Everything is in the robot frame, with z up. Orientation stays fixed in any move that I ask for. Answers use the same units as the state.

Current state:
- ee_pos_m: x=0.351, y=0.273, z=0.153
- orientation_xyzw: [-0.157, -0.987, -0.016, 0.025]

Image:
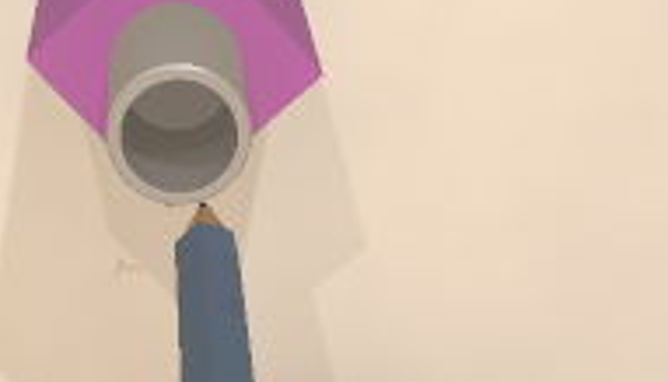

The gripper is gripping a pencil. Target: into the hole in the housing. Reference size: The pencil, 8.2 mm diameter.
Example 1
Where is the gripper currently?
x=0.351, y=0.273, z=0.153
